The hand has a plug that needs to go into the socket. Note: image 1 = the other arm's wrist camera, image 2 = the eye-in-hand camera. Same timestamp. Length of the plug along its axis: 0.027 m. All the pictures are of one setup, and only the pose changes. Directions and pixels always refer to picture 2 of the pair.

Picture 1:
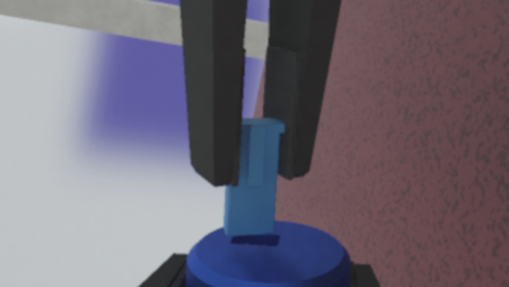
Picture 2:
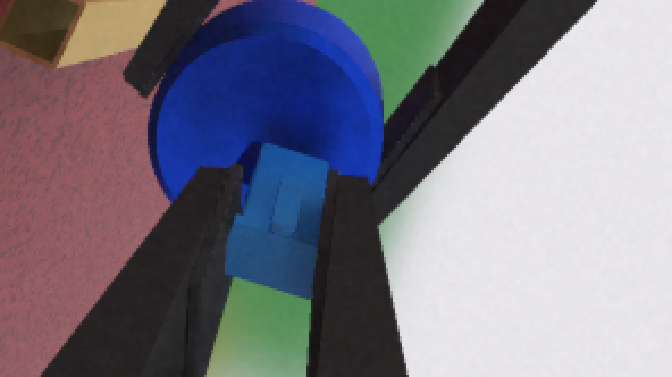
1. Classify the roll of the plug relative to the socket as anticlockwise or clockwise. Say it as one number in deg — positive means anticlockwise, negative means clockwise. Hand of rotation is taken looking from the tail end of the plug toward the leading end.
19
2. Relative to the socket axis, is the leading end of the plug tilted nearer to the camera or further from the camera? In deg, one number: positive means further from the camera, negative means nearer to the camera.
1
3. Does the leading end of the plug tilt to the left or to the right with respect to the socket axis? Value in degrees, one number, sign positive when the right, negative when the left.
0
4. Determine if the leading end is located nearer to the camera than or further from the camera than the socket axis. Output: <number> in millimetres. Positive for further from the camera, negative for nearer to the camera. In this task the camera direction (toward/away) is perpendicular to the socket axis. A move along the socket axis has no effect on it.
-3.7
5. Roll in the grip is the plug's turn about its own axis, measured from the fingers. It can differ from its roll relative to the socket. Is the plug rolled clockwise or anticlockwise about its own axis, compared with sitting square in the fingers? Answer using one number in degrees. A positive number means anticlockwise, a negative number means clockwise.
-15
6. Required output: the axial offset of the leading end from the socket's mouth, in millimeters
4.2 mm

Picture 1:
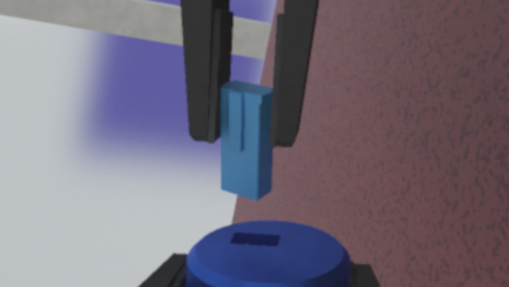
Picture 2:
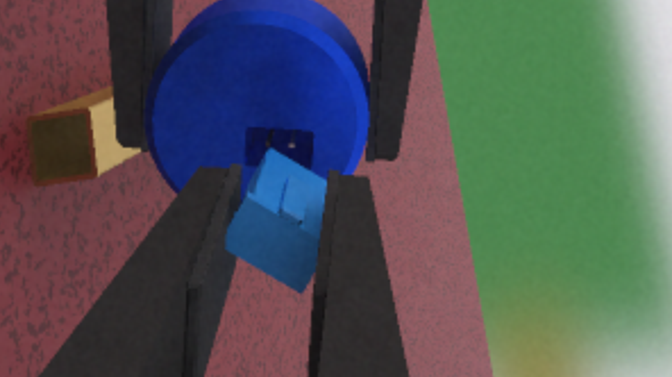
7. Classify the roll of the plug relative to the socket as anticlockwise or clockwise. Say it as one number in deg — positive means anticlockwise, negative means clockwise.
-27
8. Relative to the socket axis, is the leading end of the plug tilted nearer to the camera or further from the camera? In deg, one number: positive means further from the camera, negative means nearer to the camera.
9
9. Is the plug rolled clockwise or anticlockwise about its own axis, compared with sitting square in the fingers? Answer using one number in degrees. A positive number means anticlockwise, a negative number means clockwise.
-27
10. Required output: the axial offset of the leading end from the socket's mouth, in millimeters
12.3 mm

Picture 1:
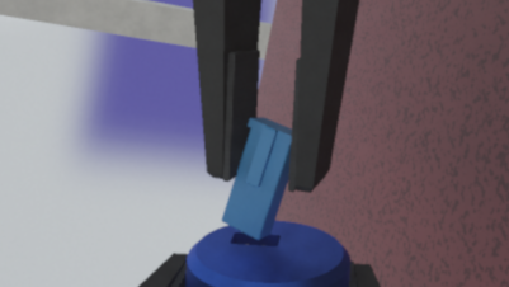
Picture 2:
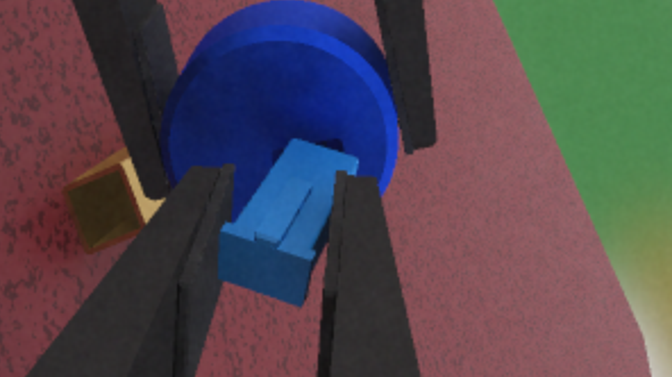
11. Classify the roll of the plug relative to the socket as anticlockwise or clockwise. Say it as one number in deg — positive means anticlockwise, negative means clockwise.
-22
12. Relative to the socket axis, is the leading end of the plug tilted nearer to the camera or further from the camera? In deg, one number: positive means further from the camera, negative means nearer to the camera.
-5
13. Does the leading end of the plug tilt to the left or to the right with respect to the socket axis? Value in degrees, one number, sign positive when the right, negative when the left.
14
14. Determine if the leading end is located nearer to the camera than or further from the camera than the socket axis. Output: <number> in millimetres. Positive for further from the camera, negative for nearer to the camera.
-1.8
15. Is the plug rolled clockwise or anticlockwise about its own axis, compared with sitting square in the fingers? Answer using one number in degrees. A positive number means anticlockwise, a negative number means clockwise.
-7
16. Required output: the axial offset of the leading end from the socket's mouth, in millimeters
3.3 mm

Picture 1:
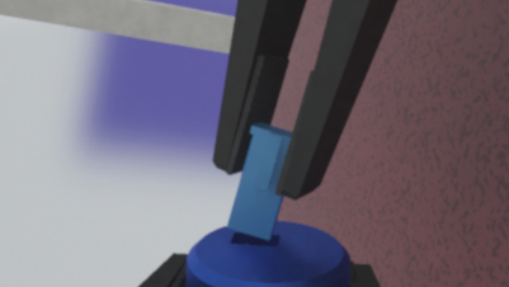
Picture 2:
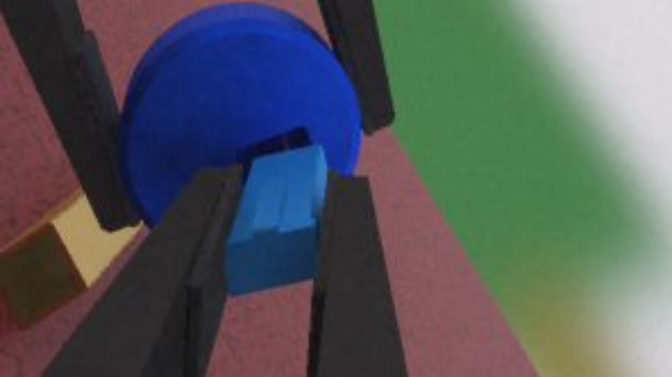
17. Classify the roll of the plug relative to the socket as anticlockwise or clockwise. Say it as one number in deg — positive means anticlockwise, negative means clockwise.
-3
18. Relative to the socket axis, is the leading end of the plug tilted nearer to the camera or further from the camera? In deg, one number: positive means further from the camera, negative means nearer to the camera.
-1
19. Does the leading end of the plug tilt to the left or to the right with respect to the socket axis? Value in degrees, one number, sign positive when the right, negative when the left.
12
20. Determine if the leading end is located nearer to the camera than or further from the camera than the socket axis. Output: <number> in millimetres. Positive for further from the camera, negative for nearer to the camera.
2.1
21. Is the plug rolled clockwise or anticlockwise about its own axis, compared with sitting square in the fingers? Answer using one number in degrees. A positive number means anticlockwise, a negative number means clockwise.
16
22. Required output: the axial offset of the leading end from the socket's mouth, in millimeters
1.4 mm

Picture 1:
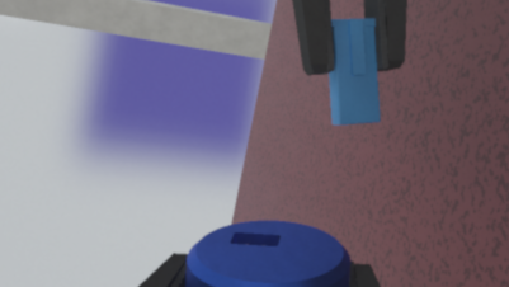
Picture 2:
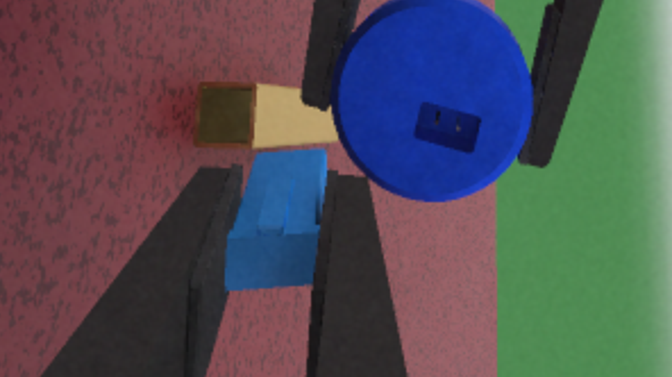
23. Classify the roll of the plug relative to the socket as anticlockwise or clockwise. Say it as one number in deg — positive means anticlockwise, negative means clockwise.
18
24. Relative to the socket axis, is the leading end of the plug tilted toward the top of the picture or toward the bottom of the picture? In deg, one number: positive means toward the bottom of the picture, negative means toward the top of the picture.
-10
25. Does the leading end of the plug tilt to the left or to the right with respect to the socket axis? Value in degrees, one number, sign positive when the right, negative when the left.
-5
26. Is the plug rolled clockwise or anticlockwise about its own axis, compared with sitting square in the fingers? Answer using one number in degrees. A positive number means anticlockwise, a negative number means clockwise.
8
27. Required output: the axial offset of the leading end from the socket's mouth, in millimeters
30.1 mm
